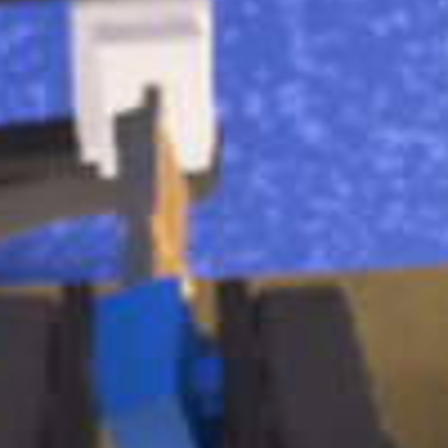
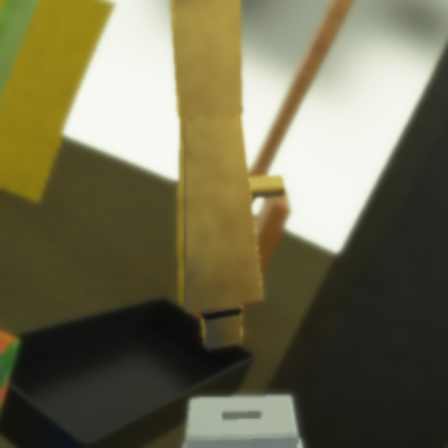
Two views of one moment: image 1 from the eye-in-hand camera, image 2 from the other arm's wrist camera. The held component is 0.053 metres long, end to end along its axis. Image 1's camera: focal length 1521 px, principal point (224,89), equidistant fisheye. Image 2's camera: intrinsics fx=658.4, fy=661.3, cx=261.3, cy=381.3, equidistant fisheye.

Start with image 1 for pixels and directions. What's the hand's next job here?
Tilt the held component's tail end 5° to the right and 2° away from the viewer, pivoting on its leading end. Roll it 16° clockwise, as seen from its tail end. Move the held component 0.9 mm to the right and 2.0 mm away from the viewer. Then push it straight in.

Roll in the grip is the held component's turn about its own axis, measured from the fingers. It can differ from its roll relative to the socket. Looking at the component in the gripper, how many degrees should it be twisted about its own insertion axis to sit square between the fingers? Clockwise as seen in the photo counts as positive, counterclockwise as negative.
17°

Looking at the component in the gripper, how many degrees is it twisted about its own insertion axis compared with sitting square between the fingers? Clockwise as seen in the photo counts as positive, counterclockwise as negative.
-17°
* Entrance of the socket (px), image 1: (152,108)
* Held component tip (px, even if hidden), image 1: (148,129)
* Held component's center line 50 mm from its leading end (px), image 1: (156,432)
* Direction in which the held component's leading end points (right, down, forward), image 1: [-0.05, -0.33, 0.94]
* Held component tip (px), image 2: (223,344)
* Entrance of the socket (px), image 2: (241,414)
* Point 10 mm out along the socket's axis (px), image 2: (238,339)
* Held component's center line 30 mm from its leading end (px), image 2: (208,76)
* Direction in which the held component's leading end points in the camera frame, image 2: [0.03, 0.85, 0.52]
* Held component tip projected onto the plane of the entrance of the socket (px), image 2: (226,420)
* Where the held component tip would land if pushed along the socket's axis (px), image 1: (138,91)

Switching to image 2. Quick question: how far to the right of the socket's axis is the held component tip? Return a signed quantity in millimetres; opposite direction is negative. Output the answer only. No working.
-1.8

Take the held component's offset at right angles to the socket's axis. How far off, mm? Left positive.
1.8 mm
